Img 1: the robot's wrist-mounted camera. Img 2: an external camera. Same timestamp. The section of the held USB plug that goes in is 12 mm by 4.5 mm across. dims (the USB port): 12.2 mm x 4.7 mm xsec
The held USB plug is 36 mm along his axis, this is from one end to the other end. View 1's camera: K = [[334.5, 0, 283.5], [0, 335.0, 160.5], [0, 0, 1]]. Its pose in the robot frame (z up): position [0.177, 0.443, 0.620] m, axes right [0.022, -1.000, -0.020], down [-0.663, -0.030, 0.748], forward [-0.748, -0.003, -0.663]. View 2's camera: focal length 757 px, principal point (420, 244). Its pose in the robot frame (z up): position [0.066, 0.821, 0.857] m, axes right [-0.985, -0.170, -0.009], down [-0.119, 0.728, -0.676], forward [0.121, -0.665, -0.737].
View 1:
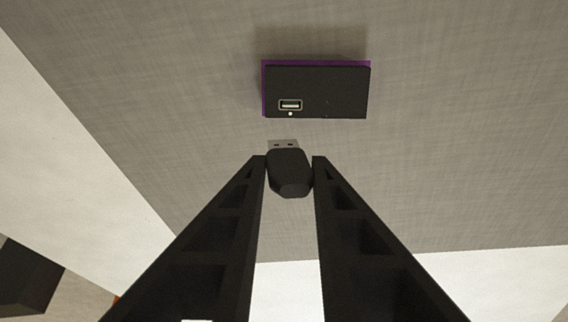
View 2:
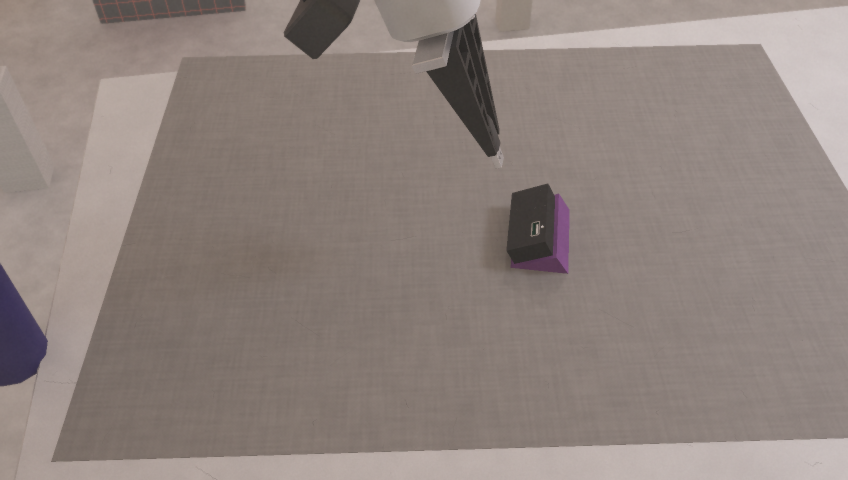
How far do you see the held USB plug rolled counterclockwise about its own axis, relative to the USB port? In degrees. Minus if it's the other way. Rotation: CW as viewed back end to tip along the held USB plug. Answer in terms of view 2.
0

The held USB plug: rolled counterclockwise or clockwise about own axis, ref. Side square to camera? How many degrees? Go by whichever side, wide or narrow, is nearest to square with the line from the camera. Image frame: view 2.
18° clockwise

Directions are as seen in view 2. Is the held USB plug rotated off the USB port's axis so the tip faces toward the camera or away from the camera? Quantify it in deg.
5° toward

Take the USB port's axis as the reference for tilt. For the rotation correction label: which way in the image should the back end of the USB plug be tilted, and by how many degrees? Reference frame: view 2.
Left, 7°

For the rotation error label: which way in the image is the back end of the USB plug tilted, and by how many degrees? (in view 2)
Right, 7°

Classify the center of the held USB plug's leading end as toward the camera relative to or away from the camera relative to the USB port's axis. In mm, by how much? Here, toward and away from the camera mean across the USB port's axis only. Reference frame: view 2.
3.8 mm toward

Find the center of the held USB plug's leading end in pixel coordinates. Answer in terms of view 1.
(281, 144)

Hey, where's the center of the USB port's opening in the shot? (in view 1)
(290, 104)

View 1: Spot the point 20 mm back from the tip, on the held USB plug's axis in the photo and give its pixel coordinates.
(288, 167)

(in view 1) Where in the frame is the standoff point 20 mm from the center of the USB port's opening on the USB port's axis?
(290, 112)

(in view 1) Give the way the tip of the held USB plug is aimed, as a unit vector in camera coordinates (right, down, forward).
[-0.12, -0.44, 0.89]

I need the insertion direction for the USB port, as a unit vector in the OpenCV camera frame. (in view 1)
[0.02, -0.36, 0.93]

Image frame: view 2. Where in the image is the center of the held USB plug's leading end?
(499, 163)

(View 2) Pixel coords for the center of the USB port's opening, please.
(535, 228)

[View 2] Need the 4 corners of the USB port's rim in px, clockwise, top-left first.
(532, 223), (538, 221), (538, 234), (531, 235)

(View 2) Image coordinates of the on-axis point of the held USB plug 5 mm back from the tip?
(497, 157)

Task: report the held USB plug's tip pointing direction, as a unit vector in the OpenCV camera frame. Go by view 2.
[0.36, 0.76, 0.55]

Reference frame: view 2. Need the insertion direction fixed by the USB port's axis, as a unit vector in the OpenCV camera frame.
[0.46, 0.65, 0.61]

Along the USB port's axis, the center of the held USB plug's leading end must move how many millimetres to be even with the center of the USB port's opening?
67.9 mm

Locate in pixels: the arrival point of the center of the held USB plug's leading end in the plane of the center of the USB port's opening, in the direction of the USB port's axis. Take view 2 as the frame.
(537, 231)

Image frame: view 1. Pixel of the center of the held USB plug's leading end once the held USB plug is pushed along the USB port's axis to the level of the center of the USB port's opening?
(284, 107)

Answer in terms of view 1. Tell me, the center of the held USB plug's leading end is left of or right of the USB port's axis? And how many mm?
3.5 mm left

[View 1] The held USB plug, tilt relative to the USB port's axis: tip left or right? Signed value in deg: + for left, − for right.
8
